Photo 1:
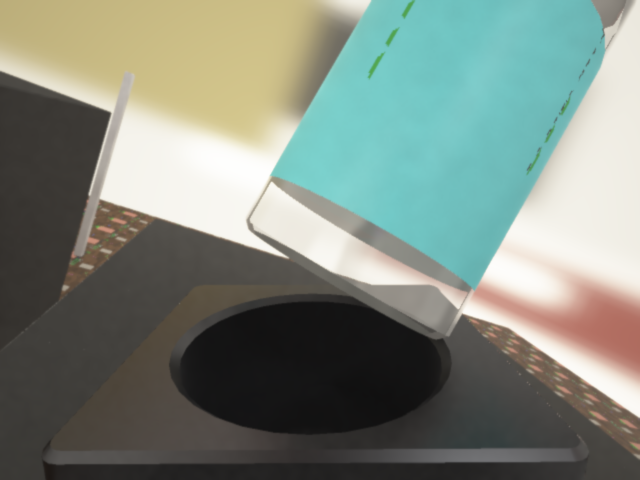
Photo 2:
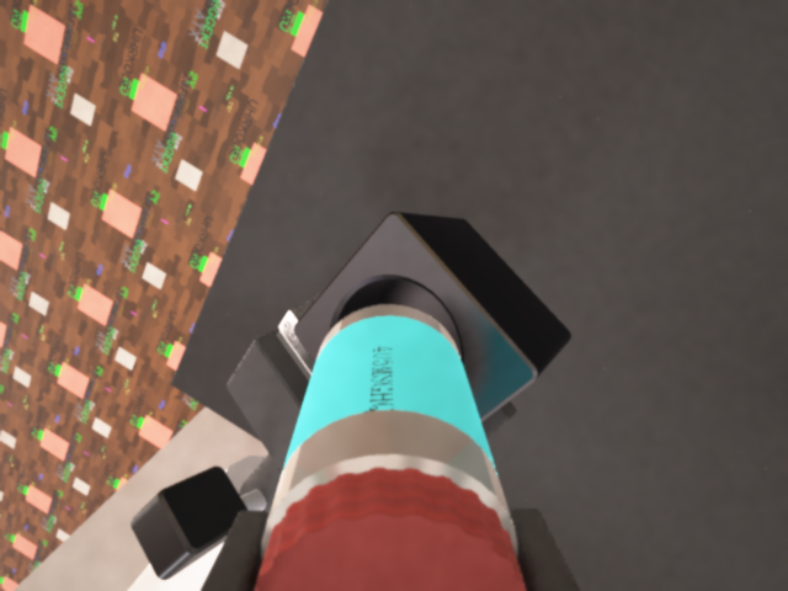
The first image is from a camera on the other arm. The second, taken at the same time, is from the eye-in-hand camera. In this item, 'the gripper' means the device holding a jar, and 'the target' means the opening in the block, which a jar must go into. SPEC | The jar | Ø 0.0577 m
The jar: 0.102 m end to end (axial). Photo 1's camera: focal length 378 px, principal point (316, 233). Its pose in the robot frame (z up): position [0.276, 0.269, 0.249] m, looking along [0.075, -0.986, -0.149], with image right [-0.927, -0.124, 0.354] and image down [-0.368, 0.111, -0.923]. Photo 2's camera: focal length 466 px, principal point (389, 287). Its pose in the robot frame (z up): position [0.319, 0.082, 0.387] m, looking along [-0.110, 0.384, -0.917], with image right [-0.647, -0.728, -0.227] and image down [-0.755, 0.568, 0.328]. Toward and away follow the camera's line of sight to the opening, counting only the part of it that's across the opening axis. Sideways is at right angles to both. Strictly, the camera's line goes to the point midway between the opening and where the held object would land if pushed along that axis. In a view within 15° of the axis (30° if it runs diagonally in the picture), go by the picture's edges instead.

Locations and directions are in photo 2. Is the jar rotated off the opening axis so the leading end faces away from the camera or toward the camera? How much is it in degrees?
away, 21°

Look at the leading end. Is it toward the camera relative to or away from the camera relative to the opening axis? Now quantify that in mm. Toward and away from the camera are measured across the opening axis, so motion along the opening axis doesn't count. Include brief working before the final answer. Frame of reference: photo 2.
Photo 2: leading end at (388, 369), opening at (390, 351)
Photo 1: leading end at (340, 280), opening at (311, 339)
Let g be the gap along the axis, d the offset away from photo 2's camera, and s the offset downward in photo 2
s ≈ 6.3 mm
In photo 2 it looks 3.5 mm out along the axis: 0.54 g + 0.84 d - 0.02 s = 3.5
In photo 1 it looks 14.6 mm out along the axis: 0.89 g - 0.43 d - 0.13 s = 14.6
Solving: g = 14.8 mm, d = -5.2 mm
Answer: toward, 5.2 mm

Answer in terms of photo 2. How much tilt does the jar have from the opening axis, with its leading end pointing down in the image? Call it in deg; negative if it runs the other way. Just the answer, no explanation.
-25

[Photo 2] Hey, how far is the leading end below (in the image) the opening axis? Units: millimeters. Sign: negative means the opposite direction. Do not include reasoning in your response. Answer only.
6.3

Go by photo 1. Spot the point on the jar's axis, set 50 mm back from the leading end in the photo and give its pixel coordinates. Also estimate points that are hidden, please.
(435, 113)

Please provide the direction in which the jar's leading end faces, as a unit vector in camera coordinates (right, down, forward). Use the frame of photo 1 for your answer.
[-0.50, 0.87, -0.02]

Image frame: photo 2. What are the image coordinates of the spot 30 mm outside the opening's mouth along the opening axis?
(352, 368)

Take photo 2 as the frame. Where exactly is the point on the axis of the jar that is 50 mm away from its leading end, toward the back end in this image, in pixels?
(389, 450)

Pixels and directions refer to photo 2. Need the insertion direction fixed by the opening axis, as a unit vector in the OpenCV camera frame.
[0.50, -0.09, 0.86]

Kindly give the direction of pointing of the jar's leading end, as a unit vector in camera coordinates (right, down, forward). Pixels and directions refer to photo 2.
[0.00, -0.32, 0.95]

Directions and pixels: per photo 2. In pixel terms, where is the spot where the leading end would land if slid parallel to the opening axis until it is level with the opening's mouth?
(405, 361)

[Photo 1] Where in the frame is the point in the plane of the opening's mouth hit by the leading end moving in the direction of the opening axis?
(339, 334)

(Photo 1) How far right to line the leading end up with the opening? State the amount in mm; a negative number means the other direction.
-7.4

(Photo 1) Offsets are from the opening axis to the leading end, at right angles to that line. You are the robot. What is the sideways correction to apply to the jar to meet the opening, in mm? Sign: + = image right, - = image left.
-7.4 mm

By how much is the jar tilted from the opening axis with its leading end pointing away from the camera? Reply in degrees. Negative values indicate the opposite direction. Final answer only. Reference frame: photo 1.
-14

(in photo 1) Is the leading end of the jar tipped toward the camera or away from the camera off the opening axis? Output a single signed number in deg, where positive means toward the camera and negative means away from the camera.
14
